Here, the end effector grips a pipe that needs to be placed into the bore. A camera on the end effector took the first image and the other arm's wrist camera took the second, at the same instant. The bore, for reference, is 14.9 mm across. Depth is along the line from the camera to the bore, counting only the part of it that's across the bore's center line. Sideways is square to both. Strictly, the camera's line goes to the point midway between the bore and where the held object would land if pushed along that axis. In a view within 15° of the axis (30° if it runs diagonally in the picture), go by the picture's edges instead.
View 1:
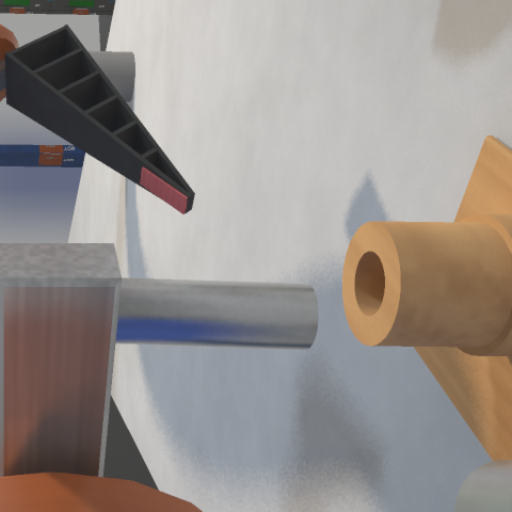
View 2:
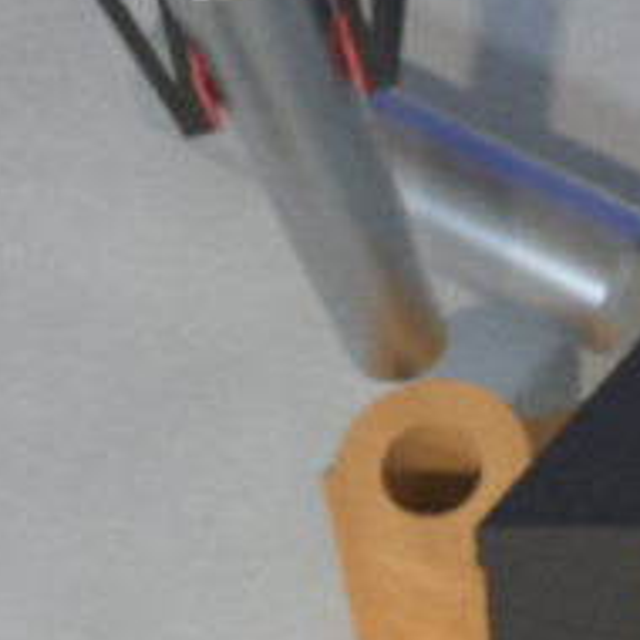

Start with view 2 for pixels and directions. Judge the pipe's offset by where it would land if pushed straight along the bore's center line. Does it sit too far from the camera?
Yes.

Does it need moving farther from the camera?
No.

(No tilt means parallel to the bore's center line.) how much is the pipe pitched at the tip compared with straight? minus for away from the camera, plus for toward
-2°

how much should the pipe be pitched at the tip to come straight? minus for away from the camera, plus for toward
+2°
